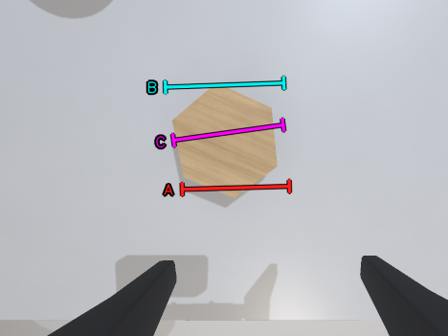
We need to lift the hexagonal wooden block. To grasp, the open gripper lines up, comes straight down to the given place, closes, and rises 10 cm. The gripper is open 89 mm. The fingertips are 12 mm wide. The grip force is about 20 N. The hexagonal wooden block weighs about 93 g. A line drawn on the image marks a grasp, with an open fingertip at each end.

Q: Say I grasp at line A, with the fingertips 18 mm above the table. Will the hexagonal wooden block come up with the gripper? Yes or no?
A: No
